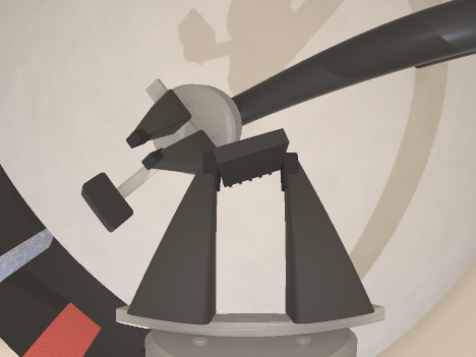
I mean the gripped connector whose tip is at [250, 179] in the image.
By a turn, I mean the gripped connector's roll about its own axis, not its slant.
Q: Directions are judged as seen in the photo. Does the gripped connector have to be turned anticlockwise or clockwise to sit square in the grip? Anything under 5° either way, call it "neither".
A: Clockwise
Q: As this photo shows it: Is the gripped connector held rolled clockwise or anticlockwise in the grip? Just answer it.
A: Anticlockwise
